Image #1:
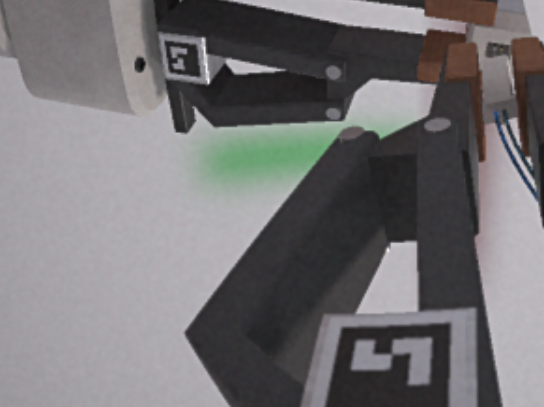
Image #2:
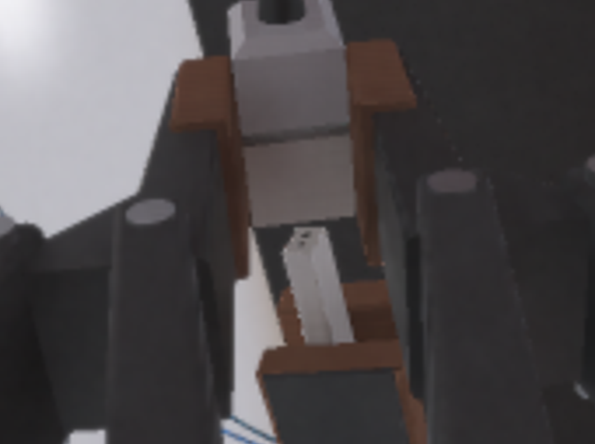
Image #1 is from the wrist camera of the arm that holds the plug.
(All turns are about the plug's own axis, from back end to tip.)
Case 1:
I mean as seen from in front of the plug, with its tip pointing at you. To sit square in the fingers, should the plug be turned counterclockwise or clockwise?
Counterclockwise

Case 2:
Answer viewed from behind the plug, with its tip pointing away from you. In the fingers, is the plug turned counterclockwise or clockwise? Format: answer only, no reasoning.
Counterclockwise
